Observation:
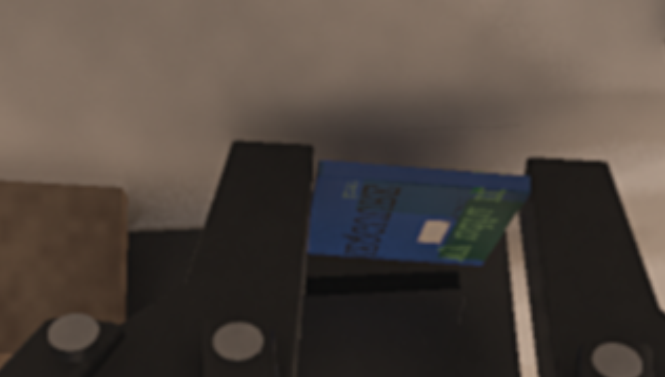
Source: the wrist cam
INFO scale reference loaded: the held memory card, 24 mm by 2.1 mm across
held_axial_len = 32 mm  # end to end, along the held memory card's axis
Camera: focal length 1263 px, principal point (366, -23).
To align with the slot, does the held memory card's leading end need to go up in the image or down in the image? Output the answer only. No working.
Down
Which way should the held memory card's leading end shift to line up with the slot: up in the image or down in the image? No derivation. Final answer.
Down
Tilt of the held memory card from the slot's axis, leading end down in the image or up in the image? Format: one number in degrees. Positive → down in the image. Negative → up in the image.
2
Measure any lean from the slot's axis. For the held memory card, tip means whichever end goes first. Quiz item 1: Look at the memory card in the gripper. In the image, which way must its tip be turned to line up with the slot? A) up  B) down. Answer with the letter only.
A
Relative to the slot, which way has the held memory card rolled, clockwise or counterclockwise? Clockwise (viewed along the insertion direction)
Clockwise
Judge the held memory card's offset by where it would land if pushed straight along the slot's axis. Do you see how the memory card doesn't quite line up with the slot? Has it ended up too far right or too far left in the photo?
It's ended up too far right.
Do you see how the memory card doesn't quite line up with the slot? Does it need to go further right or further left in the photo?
It needs to go further left.
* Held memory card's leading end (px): (392, 251)
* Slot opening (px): (375, 283)
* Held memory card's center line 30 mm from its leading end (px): (422, 181)
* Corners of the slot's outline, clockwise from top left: (289, 277), (458, 270), (460, 289), (290, 297)
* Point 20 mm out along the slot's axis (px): (384, 251)
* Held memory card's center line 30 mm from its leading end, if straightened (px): (412, 190)
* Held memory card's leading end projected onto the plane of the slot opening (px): (385, 276)
